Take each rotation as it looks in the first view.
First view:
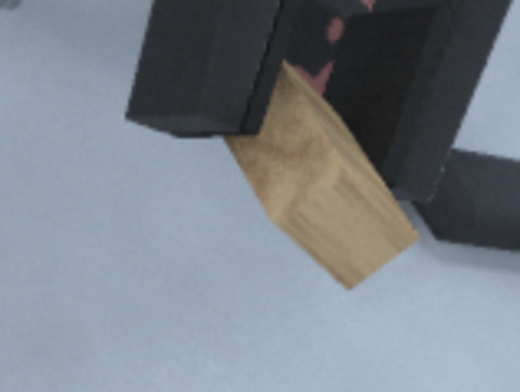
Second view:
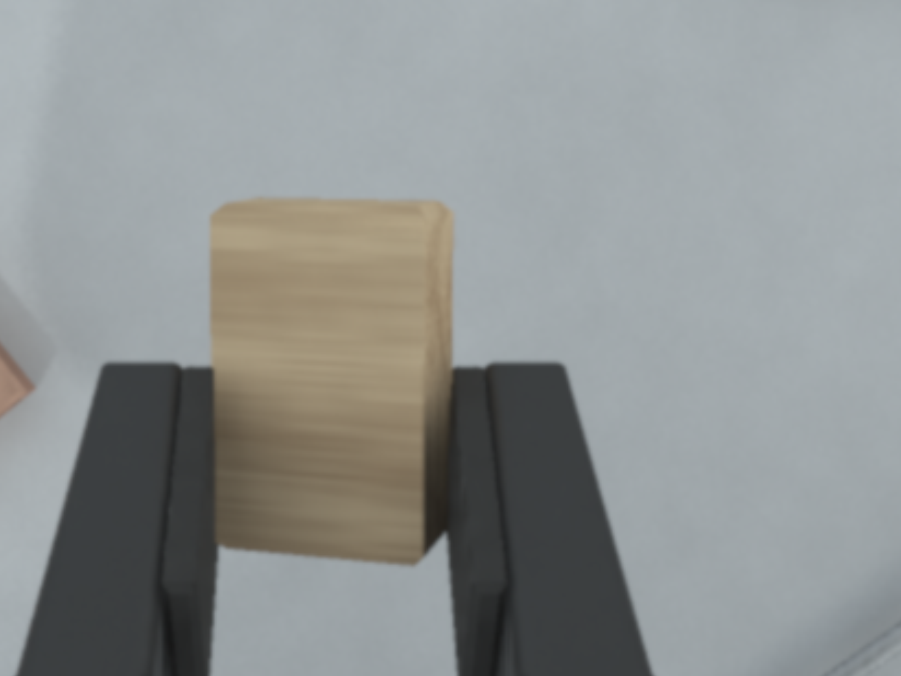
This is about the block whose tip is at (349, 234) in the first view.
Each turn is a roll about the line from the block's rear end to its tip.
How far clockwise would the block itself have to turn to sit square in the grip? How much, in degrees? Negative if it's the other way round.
-18

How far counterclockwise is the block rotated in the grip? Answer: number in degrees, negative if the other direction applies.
-18
